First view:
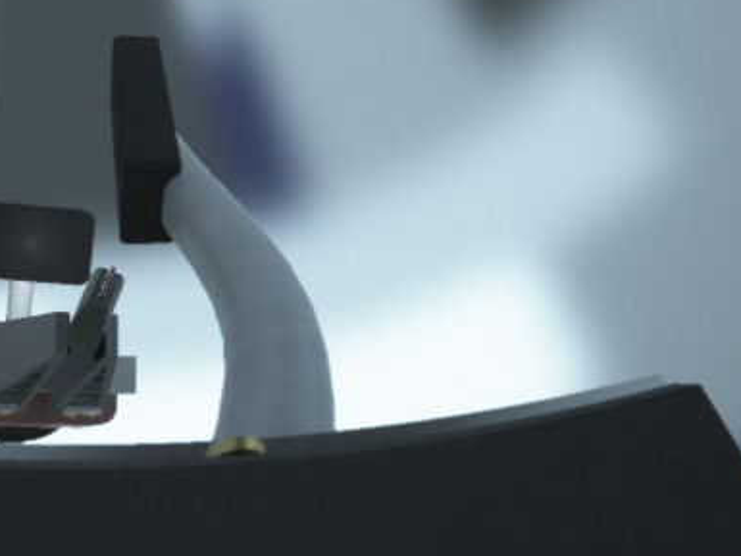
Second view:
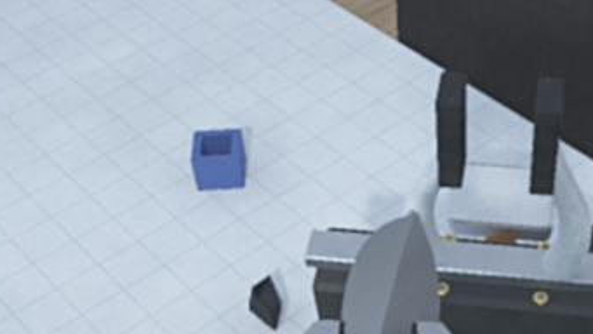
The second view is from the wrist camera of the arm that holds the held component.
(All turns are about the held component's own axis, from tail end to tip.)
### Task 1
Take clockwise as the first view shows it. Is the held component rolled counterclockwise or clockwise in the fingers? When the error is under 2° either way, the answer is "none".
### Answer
clockwise
